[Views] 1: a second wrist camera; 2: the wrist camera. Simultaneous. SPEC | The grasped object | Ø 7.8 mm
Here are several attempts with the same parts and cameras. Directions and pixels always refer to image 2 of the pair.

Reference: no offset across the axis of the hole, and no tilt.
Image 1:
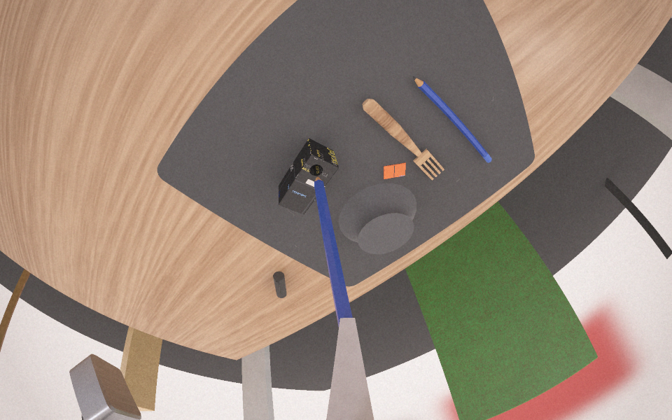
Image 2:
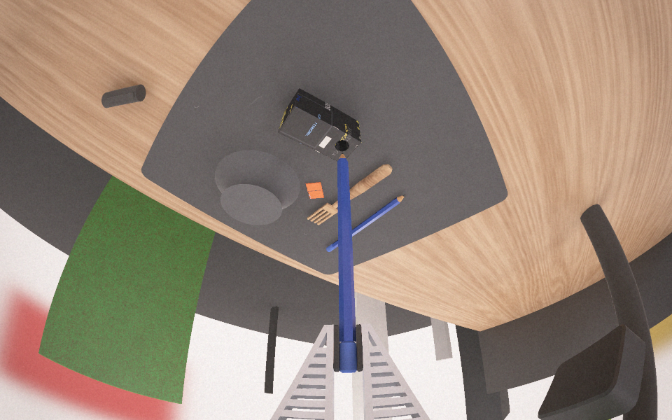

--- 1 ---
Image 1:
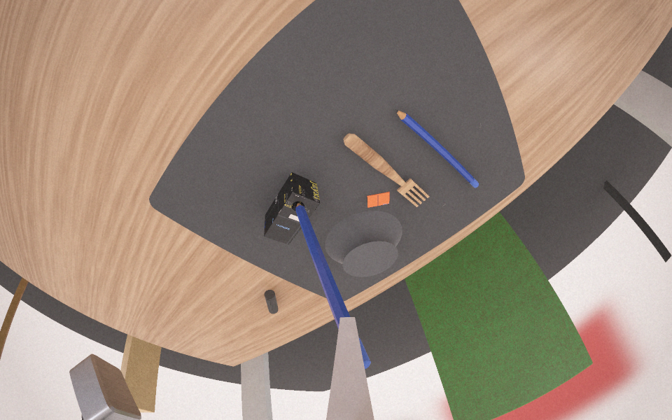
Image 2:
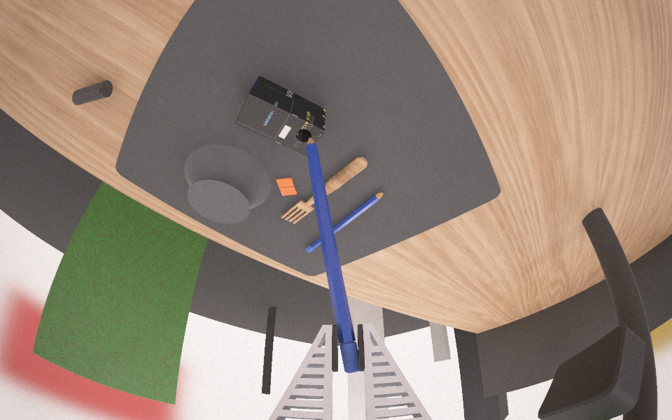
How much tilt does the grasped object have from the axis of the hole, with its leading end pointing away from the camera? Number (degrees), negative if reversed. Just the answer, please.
-6
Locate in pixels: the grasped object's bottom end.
(309, 136)
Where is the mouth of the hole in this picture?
(303, 135)
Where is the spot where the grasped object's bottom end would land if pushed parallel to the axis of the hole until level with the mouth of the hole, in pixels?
(309, 135)

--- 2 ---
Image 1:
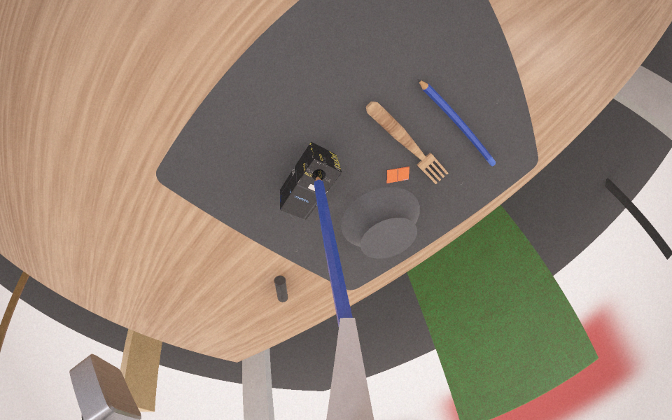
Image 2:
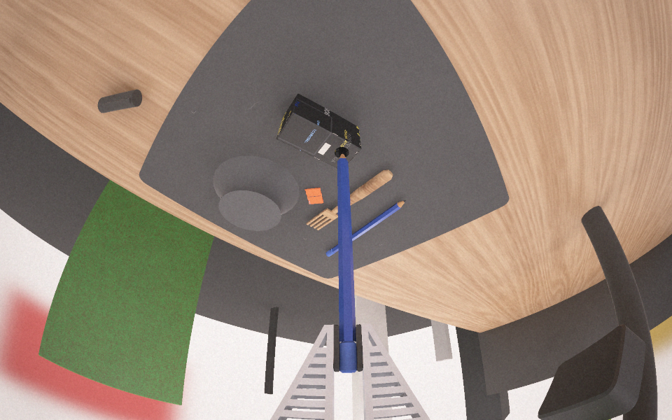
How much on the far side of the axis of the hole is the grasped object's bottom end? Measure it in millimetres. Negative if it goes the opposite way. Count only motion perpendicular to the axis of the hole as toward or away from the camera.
-1.4
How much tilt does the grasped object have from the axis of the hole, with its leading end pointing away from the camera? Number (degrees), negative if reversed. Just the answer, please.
0
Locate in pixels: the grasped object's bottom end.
(342, 153)
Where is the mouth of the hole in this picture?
(341, 152)
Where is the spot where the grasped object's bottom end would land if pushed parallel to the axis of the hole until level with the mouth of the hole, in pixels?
(342, 151)
